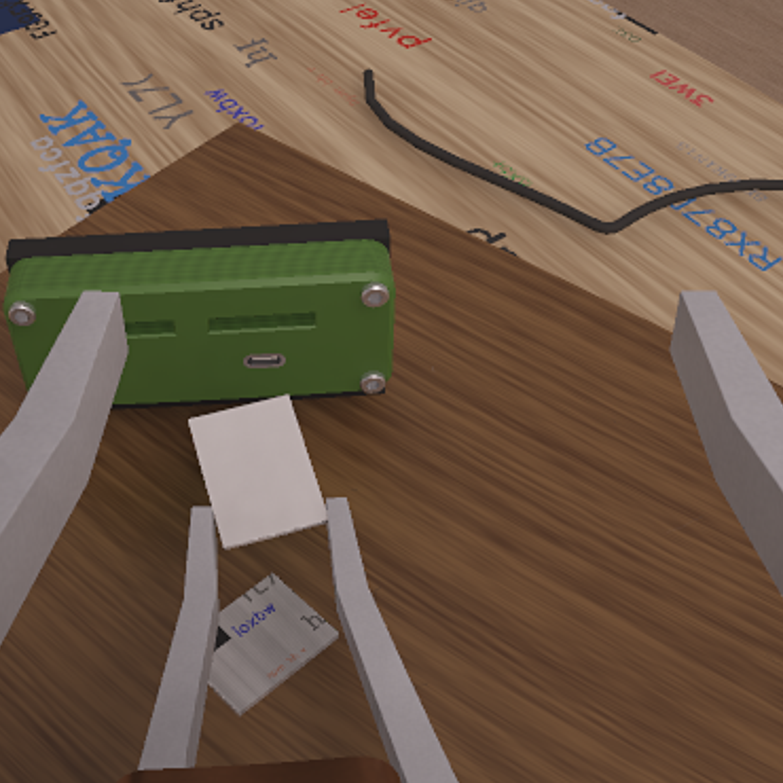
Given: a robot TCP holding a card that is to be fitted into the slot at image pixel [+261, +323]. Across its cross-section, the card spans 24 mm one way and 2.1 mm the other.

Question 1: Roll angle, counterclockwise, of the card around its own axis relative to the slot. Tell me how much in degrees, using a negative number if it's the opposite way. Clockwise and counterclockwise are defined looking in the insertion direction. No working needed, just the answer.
0
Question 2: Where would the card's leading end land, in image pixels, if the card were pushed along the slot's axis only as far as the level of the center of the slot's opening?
[236, 325]
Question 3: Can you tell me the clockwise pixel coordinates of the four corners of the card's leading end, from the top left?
[187, 418], [288, 394], [288, 397], [188, 422]
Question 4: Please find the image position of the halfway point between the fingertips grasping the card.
[270, 514]
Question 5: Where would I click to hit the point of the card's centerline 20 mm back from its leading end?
[261, 486]
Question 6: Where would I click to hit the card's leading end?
[238, 408]
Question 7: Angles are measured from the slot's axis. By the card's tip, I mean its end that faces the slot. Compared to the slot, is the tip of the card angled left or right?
Left.
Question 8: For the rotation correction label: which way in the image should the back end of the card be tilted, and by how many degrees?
Left, 13°
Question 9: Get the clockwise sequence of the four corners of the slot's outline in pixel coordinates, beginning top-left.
[208, 319], [314, 313], [314, 326], [209, 332]
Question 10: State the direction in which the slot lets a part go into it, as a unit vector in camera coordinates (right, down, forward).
[-0.12, -0.61, 0.78]
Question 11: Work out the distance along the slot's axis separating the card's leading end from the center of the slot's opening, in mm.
28
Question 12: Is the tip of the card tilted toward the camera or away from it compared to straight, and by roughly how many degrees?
Toward the camera, 17°
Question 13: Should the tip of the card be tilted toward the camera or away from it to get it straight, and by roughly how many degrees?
Away from the camera, 17°
